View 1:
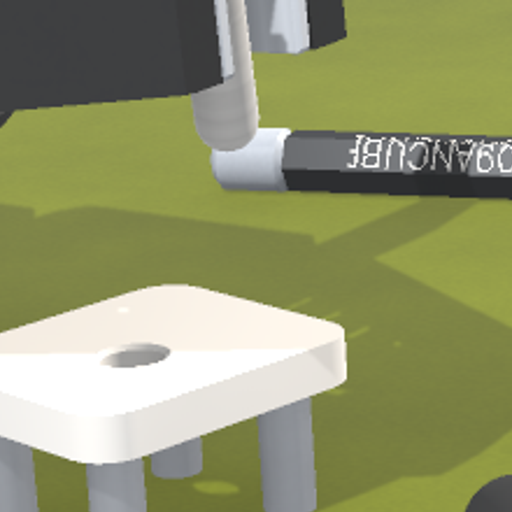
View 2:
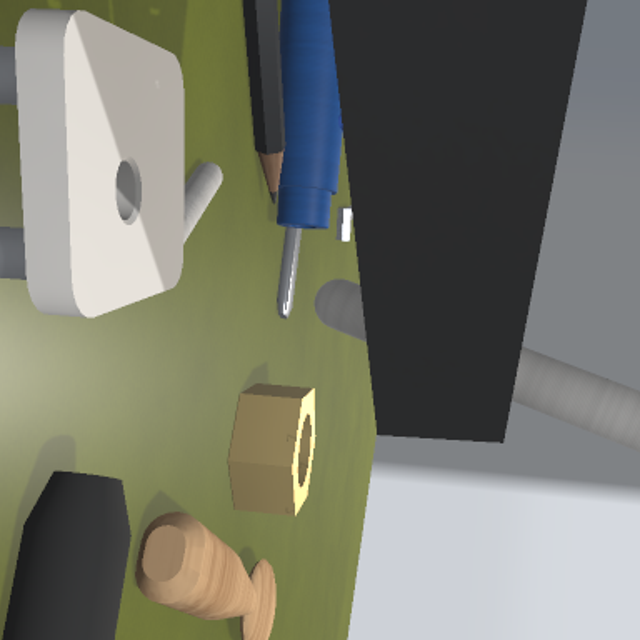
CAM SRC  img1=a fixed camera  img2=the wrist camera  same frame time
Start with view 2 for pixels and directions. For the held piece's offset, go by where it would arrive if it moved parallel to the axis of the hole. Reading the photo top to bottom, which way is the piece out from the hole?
Toward the bottom
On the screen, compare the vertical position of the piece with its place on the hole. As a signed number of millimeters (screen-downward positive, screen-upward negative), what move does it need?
-9.7 mm
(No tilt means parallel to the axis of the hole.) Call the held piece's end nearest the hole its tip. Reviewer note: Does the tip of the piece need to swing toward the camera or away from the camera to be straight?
The tip needs to swing 15° toward the camera.
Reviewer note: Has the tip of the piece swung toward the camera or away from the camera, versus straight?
The tip has swung 15° away from the camera.
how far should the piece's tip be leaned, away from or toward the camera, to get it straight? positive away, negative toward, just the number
-15°
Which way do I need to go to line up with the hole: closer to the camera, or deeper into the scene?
Closer to the camera.
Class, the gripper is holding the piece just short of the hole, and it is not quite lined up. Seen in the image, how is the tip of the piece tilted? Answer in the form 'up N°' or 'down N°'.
up 15°
